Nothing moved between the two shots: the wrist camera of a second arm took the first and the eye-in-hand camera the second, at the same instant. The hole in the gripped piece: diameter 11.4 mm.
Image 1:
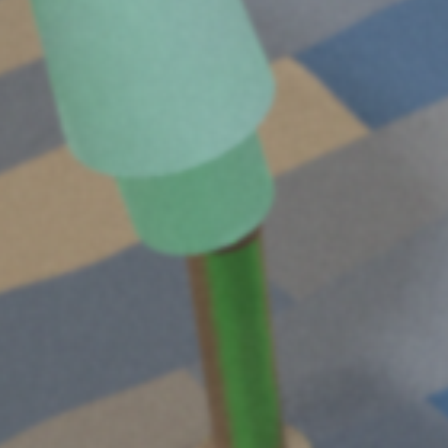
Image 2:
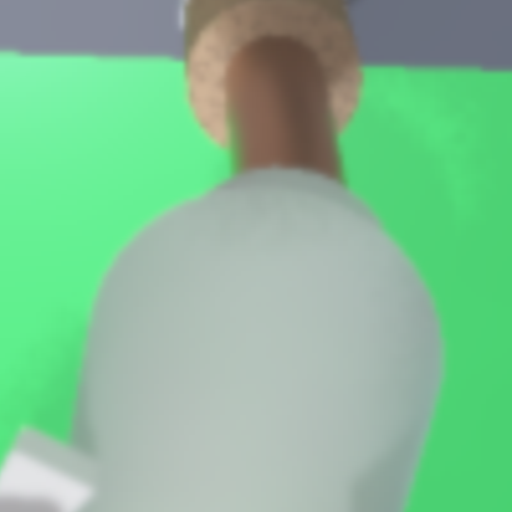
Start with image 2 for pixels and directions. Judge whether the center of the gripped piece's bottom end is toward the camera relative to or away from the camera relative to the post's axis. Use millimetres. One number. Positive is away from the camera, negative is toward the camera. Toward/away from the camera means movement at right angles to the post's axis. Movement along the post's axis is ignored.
-1.1
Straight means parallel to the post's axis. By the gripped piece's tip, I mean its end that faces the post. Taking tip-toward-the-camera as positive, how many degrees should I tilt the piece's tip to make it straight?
5 degrees
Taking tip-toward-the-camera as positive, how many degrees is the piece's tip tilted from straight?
-5 degrees
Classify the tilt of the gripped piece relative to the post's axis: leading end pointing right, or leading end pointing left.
Right
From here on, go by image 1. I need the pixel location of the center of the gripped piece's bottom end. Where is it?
(203, 206)
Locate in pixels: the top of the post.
(221, 227)
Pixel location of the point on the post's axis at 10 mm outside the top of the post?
(213, 167)
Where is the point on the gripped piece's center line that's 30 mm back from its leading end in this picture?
(139, 16)
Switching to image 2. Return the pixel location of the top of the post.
(300, 264)
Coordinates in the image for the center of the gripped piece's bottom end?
(281, 275)
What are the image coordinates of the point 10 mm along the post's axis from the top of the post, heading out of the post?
(307, 317)
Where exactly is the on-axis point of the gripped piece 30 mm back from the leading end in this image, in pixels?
(244, 434)
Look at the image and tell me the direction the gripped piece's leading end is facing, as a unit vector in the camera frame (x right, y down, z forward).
[0.12, -0.36, 0.93]
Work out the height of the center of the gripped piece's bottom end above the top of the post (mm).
4.1 mm
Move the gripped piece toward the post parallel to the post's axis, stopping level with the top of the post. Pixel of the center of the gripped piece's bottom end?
(279, 255)
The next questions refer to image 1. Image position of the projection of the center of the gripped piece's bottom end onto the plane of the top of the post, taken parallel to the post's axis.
(207, 230)
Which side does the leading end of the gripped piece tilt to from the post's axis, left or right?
Right
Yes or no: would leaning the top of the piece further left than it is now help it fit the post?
no
